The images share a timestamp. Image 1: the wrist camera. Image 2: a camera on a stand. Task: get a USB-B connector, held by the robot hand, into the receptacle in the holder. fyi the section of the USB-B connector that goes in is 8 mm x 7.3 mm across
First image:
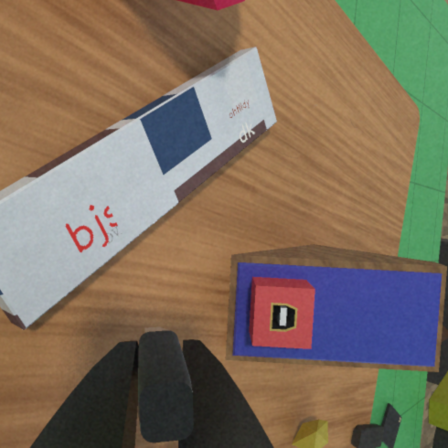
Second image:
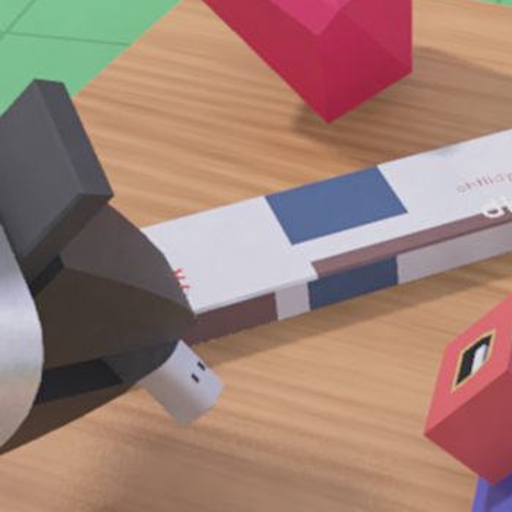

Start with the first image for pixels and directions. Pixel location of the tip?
(157, 340)

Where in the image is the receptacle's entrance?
(283, 317)

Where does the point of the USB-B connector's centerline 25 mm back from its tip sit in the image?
(161, 367)

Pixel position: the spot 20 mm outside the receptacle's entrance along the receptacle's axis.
(293, 336)

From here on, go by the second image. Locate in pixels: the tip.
(205, 404)

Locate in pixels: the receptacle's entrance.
(474, 357)

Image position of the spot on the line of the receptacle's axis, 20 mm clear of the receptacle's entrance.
(382, 288)

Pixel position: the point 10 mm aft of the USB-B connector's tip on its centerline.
(166, 364)

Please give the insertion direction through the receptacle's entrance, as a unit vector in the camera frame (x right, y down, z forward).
[0.73, 0.61, 0.29]

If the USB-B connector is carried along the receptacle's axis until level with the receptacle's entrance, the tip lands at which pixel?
(320, 484)

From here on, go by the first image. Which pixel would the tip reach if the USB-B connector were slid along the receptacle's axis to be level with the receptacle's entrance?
(166, 315)

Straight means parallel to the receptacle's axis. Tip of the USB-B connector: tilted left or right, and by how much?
Left by 10°

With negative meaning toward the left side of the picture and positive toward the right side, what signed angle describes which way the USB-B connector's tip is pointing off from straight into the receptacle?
-10°

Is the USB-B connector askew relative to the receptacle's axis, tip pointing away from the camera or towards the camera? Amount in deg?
4° away

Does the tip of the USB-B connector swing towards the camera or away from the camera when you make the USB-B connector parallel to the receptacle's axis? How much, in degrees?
4° towards

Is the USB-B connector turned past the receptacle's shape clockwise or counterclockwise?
counterclockwise

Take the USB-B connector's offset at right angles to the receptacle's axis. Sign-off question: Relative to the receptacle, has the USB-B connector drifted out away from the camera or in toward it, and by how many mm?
In toward the camera, 3.9 mm

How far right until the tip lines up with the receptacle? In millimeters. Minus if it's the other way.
41.6

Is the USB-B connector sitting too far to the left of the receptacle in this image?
Yes

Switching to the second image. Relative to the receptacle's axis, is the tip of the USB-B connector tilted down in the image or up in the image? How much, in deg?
10° down

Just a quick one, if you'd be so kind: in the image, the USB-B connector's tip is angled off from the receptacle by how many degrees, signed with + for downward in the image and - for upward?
+10°
